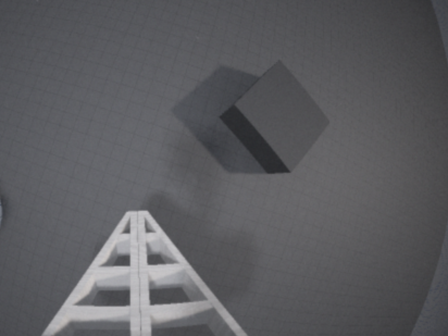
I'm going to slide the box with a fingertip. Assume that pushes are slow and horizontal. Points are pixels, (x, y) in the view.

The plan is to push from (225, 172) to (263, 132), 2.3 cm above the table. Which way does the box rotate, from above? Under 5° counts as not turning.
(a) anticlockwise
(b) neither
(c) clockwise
b
